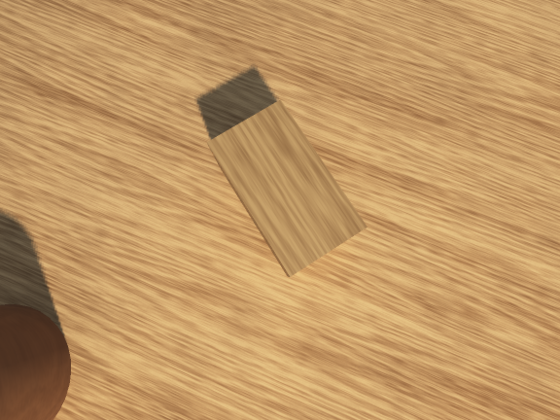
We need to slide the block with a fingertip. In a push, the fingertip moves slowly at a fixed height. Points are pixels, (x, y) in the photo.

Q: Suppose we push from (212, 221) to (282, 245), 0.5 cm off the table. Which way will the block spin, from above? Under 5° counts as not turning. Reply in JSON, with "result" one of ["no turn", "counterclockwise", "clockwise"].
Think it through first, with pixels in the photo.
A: In the photo, it goes mostly right.
The center of mass is at (284, 194). Projected to the push's height, it's at (283, 201).
The push's line passes below the center of mass.
Pushing right, below the center of mass, turns it counterclockwise.
Answer: {"result": "counterclockwise"}
